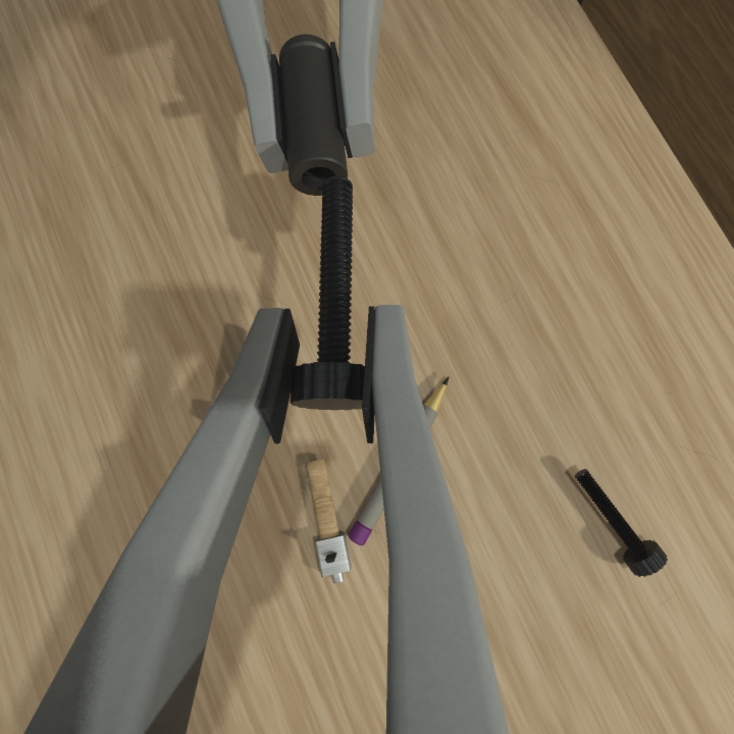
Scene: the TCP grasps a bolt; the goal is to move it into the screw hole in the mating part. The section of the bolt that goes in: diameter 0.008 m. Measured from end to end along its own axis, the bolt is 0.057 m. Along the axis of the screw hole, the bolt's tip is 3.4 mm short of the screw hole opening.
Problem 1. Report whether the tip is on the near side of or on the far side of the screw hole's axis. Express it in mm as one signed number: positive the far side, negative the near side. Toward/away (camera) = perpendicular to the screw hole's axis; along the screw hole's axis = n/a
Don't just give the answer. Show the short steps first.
Tip at (337, 184), screw hole at (318, 178)
Gap along the axis ≈ 3.4 mm
Pushed straight in, it lands at (336, 173)
Its miss has a component of 3.9 px to the near side
Scale that way ≈ 2.51 px/mm
Offset = 3.9 / 2.51 = 1.6 mm
So: -1.6
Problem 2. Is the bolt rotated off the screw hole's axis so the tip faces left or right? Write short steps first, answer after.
Tip at (337, 184)
50 mm back along its center line: (333, 376)
If it were straight, that would be at (358, 373)
The difference has a component of 25.5 px left
At about 4.37 px/mm, that's 25.5 / 4.37 = 5.8 mm
Its tail end leans asin(5.8 / 50) = 7° that way, so its tip points right
So: Right
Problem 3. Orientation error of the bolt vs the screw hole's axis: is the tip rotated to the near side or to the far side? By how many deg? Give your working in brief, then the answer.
If it were straight, the bolt would be seen about 54° from end-on
It's seen about 55° from end-on
Its tail end leans 55 - 54 = 1° to the far side, so its tip points to the near side
So: 1° to the near side
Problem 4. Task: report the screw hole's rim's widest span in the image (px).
35
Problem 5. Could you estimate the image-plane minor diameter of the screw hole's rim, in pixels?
22
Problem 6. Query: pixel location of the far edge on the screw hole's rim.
(320, 189)
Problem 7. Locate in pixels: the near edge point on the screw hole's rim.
(317, 167)
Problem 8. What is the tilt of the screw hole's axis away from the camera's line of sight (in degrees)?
53
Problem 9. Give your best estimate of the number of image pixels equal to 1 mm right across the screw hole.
3.8
